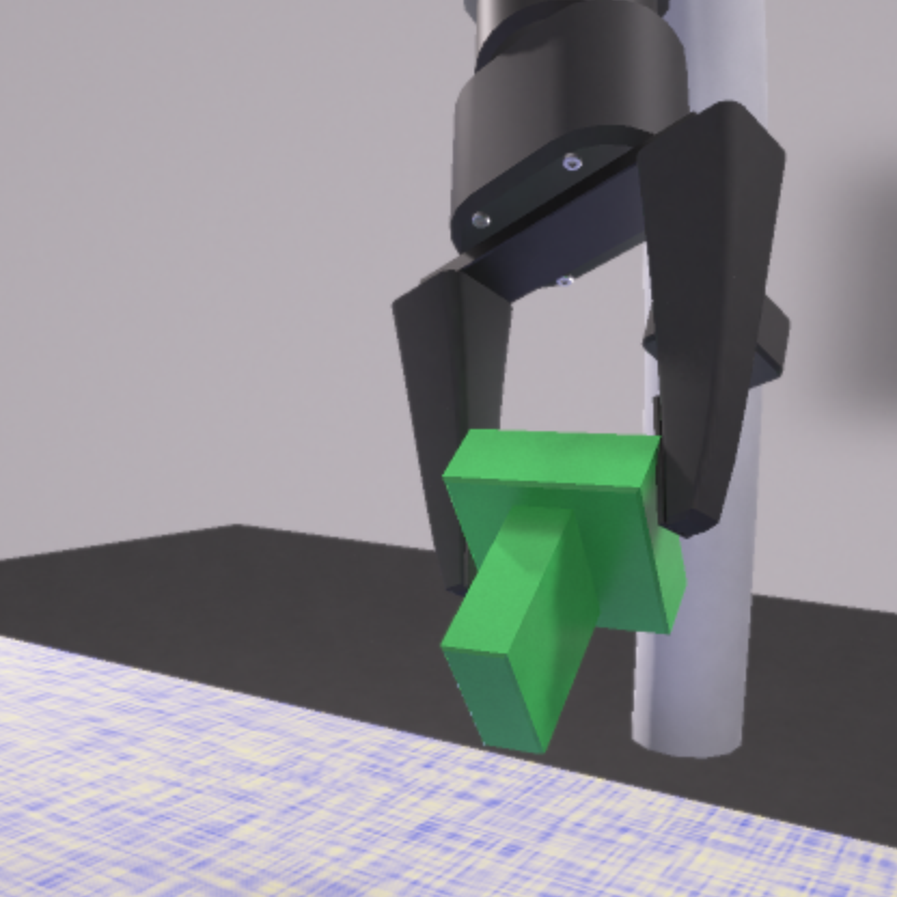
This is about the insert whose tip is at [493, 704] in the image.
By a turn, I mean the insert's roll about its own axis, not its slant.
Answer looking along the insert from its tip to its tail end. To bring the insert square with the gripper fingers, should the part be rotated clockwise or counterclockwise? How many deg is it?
25° counterclockwise
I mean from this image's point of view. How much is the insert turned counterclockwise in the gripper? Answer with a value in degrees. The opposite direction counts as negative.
-25
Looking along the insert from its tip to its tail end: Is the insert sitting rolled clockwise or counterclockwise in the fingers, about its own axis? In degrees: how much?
25° clockwise
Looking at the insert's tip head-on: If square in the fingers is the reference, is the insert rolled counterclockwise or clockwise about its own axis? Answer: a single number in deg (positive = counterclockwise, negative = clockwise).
-25
